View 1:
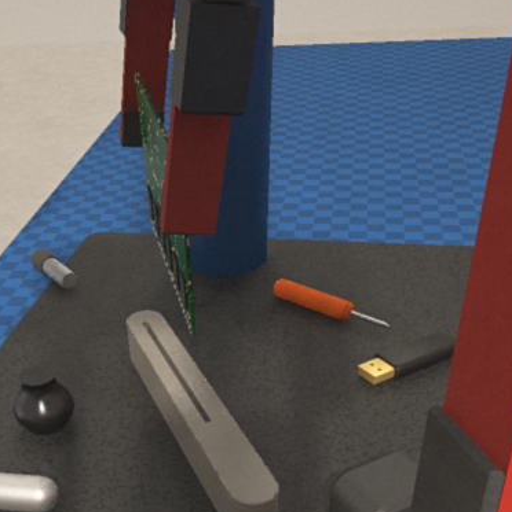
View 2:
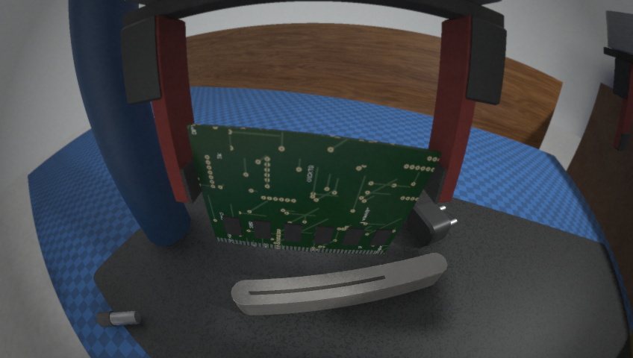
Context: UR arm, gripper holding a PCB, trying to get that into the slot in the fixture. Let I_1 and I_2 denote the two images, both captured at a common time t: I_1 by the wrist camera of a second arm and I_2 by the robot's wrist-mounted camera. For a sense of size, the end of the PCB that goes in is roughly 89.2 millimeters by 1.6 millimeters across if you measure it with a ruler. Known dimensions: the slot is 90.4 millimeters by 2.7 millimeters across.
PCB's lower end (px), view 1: [171, 275]
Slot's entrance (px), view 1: [173, 367]
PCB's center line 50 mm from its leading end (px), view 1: [160, 161]
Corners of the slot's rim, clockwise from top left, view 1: [142, 323], [147, 322], [210, 419], [204, 421]
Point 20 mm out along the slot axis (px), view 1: [170, 328]
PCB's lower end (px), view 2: [301, 249]
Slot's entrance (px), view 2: [318, 288]
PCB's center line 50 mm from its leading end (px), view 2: [313, 176]
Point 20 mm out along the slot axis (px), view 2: [319, 273]
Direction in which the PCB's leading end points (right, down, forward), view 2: [-0.12, 0.77, 0.63]
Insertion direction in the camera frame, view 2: [-0.01, 0.80, 0.60]
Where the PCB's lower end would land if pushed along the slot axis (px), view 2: [303, 283]
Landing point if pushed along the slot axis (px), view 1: [176, 355]

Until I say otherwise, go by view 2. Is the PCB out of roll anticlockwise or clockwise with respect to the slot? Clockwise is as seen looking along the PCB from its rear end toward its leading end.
Clockwise

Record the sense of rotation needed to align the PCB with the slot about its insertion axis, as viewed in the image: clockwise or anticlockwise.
anticlockwise

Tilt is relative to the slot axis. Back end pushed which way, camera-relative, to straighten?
Away from the camera.

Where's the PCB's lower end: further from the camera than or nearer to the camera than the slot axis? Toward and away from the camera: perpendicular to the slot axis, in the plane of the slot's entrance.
Further

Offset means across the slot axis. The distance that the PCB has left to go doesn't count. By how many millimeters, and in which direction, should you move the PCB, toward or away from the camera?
3.5 mm toward the camera

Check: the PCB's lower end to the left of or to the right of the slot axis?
Left

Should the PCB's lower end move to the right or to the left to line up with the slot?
Right

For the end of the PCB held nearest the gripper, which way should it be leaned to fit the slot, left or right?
left

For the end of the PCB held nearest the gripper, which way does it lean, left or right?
right

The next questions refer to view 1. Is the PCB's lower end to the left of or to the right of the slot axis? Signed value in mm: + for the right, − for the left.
1.8

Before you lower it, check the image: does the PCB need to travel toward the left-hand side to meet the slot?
Yes

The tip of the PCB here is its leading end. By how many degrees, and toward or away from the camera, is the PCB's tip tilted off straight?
7 degrees, away from the camera.
